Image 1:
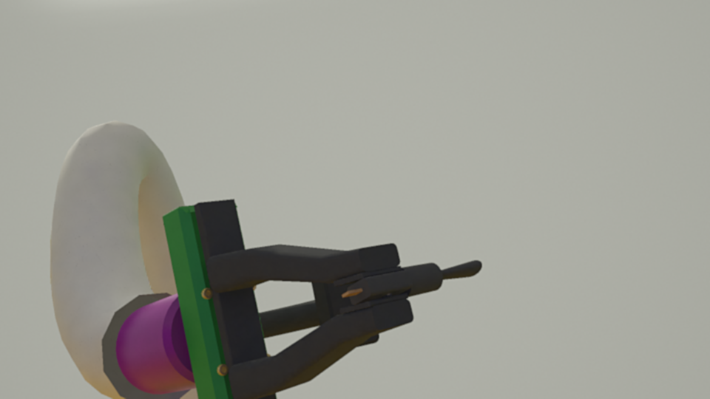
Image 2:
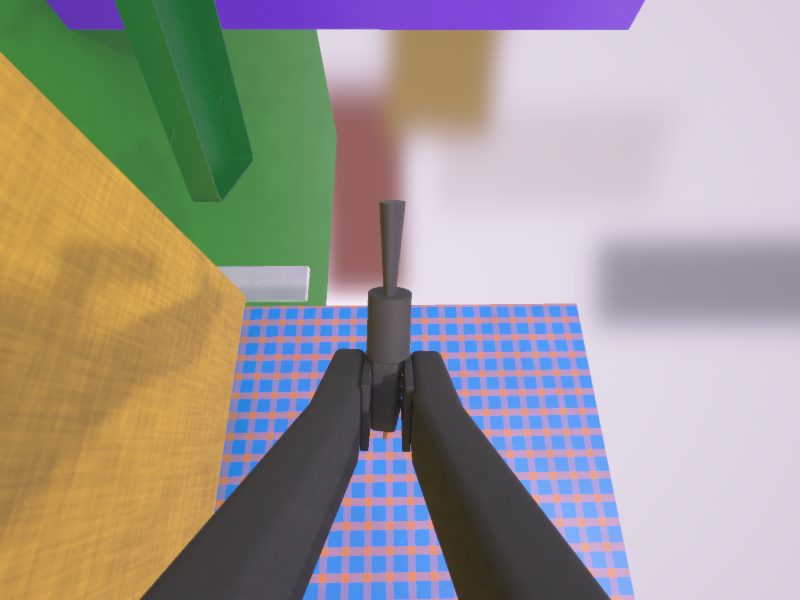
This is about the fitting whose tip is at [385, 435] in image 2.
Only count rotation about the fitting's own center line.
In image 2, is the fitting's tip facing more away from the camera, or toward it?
away
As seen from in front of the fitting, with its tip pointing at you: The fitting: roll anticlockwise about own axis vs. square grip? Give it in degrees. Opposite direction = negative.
9
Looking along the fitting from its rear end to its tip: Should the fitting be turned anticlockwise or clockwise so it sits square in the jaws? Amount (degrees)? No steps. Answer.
9 degrees anticlockwise
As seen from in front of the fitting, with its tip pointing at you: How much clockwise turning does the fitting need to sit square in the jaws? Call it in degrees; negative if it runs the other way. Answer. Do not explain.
9
